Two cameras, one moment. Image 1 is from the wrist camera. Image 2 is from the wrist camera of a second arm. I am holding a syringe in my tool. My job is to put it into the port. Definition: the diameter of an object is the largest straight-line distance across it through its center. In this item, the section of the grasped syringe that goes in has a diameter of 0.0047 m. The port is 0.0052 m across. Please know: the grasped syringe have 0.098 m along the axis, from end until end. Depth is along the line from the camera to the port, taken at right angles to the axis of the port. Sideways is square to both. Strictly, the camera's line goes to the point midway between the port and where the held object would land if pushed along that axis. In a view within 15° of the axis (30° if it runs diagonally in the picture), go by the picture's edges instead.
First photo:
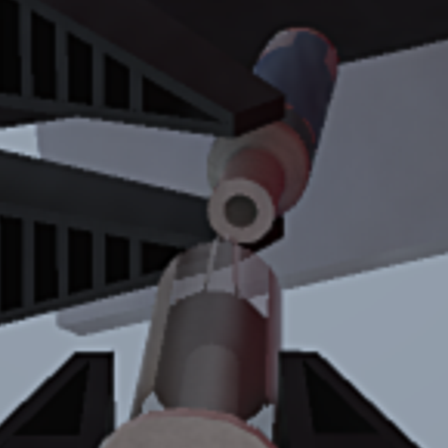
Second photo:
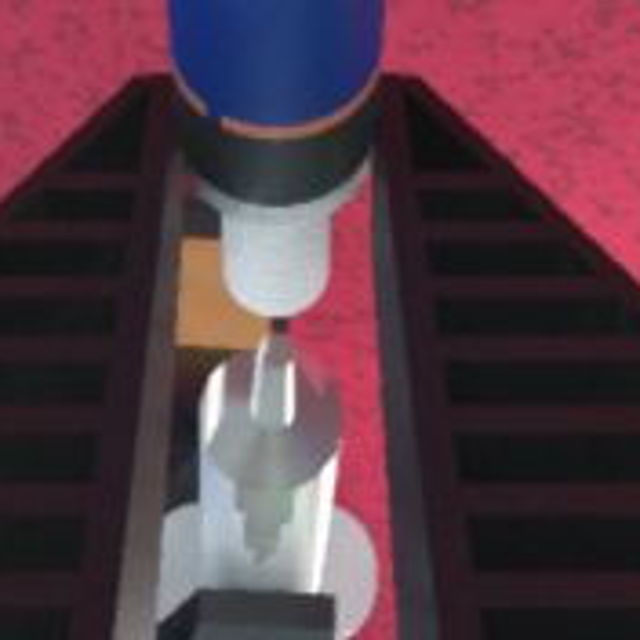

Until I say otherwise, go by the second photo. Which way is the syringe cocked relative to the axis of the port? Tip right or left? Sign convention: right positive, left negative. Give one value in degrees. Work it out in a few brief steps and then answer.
Tip at (276, 351)
50 mm back along its center line: (265, 500)
If it were straight, that would be at (276, 541)
The difference has a component of 11.0 px left
At about 8.16 px/mm, that's 11.0 / 8.16 = 1.3 mm
Its back end leans asin(1.3 / 50) = 1° that way, so its tip points right
Final answer: 1
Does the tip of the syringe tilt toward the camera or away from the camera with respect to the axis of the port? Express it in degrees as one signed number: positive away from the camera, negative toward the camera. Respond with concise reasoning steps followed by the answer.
Tip at (276, 351)
50 mm back along its center line: (265, 500)
If it were straight, that would be at (276, 541)
The difference has a component of 39.5 px away from the camera
At about 8.42 px/mm, that's 39.5 / 8.42 = 4.7 mm
Its back end leans asin(4.7 / 50) = 5° that way, so its tip points toward the camera
Final answer: -5
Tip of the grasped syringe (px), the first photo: (225, 248)
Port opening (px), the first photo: (240, 211)
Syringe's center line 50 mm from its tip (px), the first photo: (207, 414)
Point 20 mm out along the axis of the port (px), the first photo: (222, 254)
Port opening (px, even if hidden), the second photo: (276, 266)
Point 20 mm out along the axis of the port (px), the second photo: (276, 363)
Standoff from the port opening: 17.3 mm
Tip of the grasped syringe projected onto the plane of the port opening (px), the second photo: (276, 266)
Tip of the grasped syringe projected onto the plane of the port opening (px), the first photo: (240, 211)
